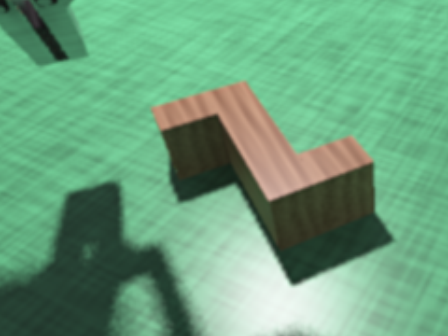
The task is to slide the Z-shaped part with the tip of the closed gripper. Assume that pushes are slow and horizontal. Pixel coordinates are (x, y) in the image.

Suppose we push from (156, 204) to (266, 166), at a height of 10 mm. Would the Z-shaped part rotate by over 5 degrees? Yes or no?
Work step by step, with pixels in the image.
In the image, it goes mostly right.
The center of mass is at (261, 158). Projected to the push's height, it's at (263, 167).
The push's line passes through the center of mass.
Pushing right, through the center of mass, slides it with almost no turn.
Answer: No
